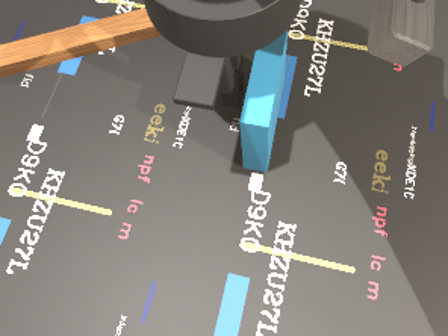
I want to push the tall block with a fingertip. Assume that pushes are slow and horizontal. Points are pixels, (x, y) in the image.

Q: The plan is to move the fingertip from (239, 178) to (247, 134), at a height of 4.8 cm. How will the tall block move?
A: It slides along with almost no turn.
